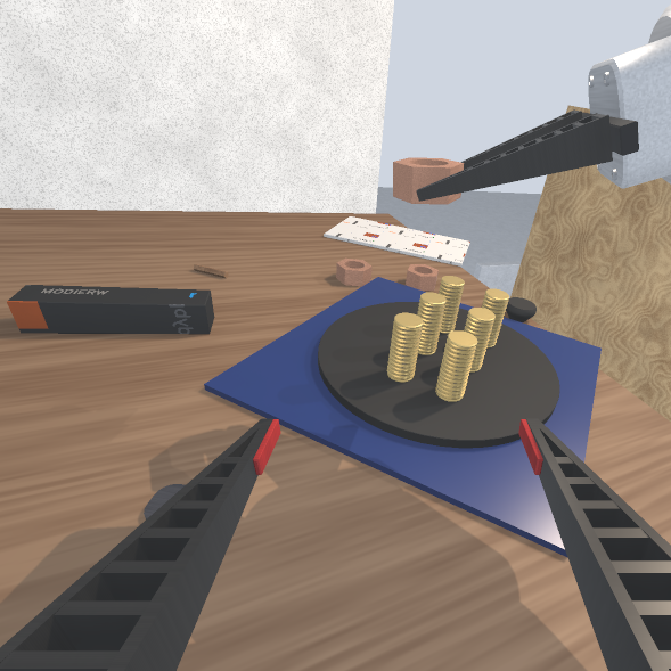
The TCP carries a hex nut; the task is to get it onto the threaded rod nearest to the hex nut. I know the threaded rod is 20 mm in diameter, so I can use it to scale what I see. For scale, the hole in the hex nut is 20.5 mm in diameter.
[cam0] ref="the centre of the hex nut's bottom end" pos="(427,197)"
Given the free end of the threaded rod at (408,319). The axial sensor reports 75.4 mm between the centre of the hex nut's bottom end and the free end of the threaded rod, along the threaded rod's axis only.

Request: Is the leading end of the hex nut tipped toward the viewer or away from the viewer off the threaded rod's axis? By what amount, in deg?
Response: 0 deg
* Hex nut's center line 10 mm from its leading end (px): (428,177)
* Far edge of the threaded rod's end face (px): (409,313)
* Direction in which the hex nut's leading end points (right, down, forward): [-0.03, 0.82, 0.57]
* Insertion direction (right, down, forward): [-0.14, 0.81, 0.58]
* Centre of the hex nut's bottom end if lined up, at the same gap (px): (427,196)
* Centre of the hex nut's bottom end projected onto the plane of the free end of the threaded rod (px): (408,320)
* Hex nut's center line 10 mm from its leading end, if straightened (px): (430,177)
